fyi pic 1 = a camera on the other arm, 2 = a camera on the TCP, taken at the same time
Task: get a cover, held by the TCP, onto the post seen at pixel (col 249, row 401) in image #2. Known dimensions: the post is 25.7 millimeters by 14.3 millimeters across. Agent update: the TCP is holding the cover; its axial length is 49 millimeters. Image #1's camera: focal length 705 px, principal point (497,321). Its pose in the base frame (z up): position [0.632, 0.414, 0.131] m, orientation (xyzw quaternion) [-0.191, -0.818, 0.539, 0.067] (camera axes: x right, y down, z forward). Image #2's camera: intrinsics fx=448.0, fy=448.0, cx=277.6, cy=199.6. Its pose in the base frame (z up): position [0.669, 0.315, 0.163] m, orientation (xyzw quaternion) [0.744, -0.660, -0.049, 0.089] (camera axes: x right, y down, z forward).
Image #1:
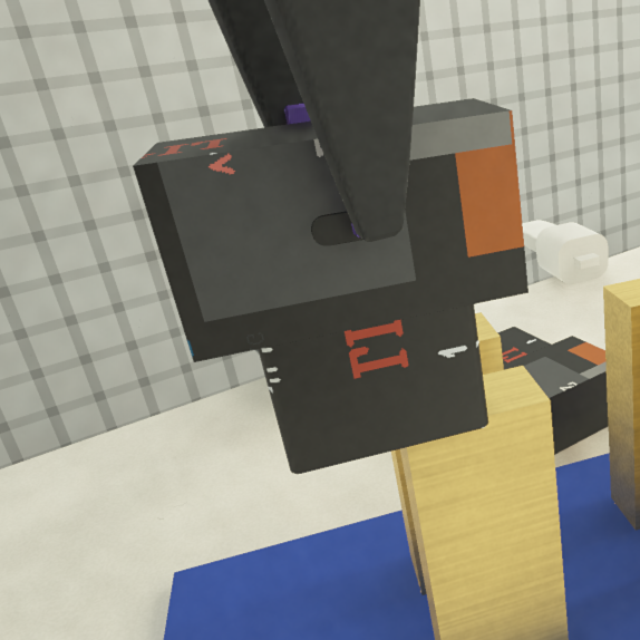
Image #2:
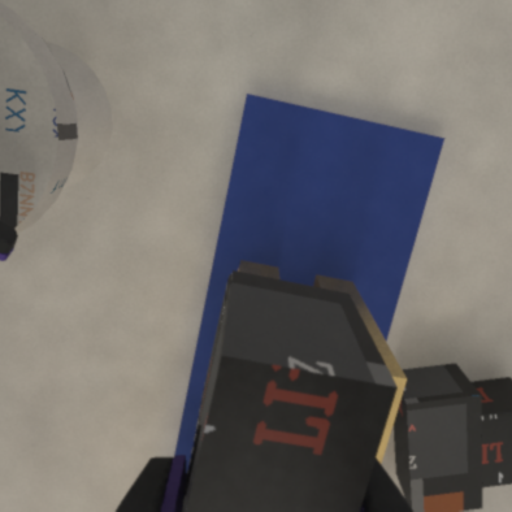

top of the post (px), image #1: (468,398)
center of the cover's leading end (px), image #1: (384,419)
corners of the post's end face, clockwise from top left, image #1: (390,396), (522,365), (550,400), (404,436)
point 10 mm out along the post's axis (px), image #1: (461,348)
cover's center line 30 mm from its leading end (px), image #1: (352,254)
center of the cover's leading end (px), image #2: (259,344)
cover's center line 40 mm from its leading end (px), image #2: (262,486)
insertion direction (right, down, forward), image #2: [-0.04, -0.20, 0.98]
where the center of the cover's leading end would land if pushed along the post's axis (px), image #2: (259,343)
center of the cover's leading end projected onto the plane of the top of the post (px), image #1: (385,420)
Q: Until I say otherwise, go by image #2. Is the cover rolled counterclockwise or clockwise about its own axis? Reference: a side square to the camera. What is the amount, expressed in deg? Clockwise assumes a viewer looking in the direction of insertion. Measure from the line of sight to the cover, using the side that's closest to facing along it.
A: clockwise, 14 degrees
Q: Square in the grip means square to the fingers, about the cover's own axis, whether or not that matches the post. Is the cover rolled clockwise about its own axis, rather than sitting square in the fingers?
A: yes
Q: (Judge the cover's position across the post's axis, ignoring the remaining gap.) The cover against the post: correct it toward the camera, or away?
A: away
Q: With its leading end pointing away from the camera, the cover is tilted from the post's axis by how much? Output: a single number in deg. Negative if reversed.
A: 0
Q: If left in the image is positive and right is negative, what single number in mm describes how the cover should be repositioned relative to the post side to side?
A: +2.2 mm
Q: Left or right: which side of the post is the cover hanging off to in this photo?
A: right
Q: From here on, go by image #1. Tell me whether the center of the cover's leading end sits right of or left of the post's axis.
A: left
